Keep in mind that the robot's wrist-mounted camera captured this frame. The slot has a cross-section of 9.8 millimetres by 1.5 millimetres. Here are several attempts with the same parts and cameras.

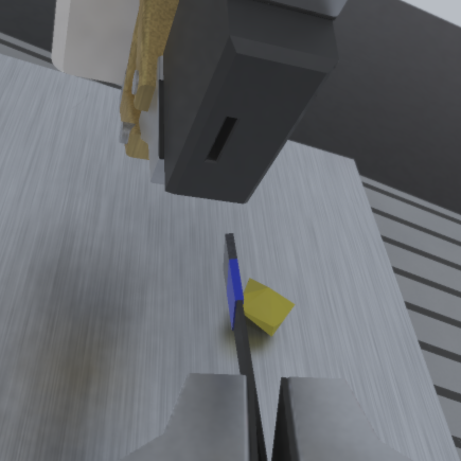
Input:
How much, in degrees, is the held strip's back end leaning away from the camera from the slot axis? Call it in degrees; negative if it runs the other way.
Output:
-3
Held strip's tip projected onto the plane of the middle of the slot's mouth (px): [222, 160]
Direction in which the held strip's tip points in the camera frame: [-0.13, -0.88, 0.46]

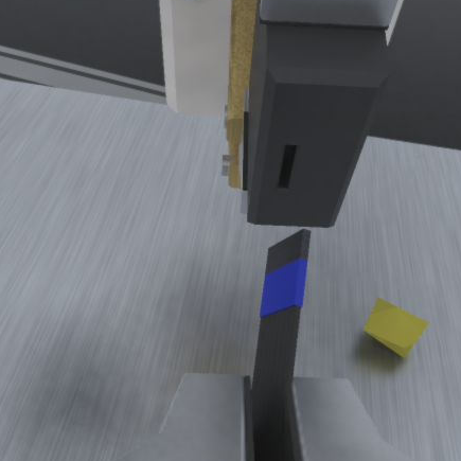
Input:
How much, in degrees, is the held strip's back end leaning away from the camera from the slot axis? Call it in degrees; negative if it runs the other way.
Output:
9
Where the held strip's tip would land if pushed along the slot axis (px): [287, 168]
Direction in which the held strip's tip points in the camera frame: [0.14, -0.95, 0.27]
